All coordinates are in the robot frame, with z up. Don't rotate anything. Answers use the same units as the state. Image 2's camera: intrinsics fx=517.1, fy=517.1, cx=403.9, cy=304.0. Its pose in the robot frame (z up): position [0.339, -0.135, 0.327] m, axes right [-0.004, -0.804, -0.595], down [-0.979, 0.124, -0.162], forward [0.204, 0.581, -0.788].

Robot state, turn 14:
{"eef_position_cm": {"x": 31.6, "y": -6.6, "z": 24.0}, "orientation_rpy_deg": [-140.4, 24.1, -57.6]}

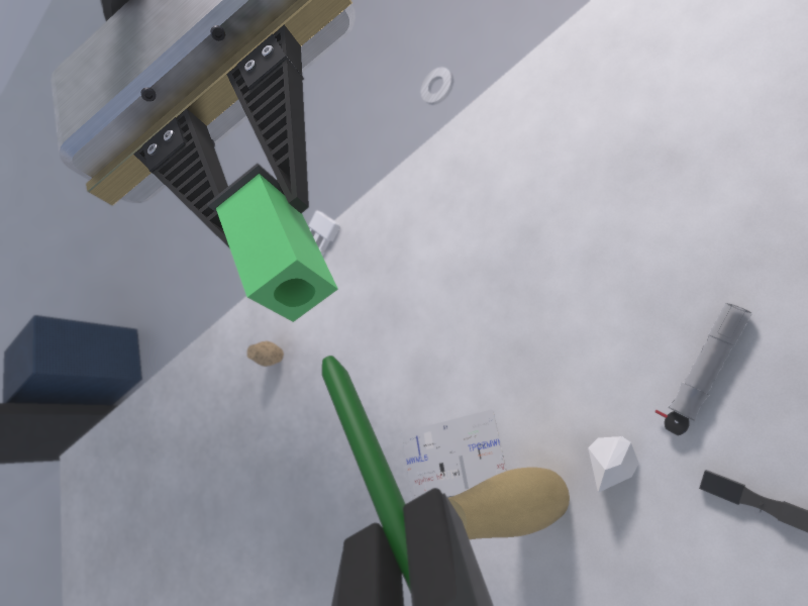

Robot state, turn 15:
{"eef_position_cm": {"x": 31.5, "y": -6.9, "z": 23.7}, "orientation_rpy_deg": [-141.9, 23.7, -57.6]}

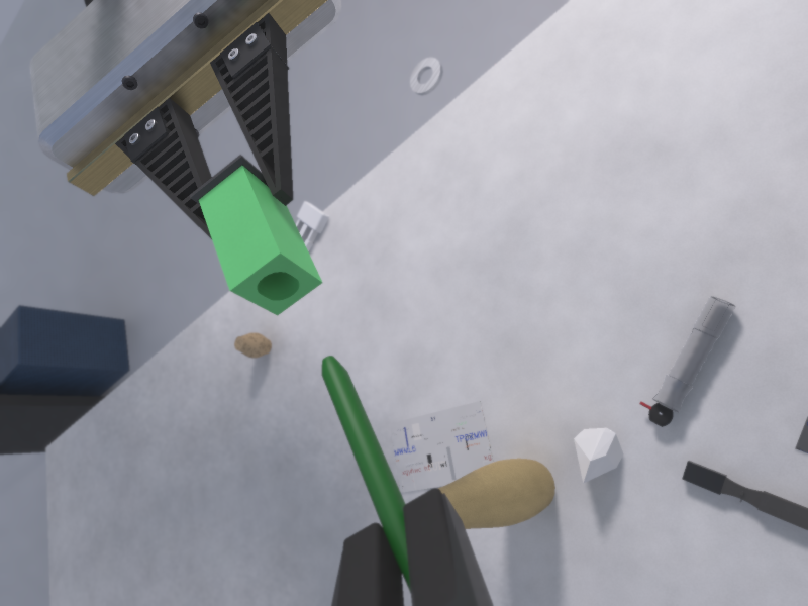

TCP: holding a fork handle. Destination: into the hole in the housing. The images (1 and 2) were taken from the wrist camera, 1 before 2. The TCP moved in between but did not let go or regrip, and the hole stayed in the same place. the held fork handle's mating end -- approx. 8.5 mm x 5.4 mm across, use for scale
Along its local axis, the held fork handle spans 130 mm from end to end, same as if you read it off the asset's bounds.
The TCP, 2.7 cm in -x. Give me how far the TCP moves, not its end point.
{"x": -2.7, "y": 0.0, "z": 0.0}
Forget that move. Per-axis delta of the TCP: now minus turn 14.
{"x": -0.1, "y": -0.3, "z": -0.3}
